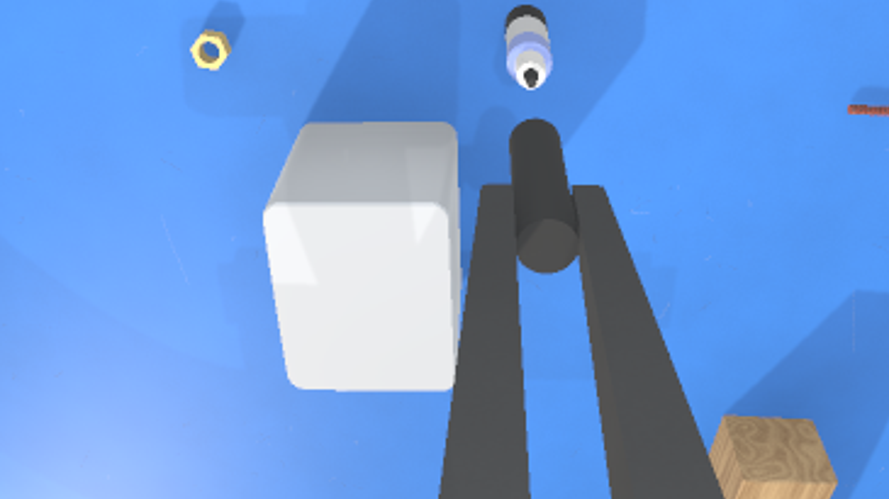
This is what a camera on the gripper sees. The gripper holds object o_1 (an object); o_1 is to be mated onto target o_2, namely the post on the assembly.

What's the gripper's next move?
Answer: Shift the object 0.6 mm right and 3.5 mm to the near side. Then push it straight on.
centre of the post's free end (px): [531, 83]
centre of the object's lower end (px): [534, 141]
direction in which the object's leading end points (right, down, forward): [-0.06, -0.42, 0.91]
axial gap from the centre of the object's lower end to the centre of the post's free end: 24.0 mm
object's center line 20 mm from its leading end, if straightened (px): [538, 186]
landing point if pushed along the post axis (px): [530, 97]
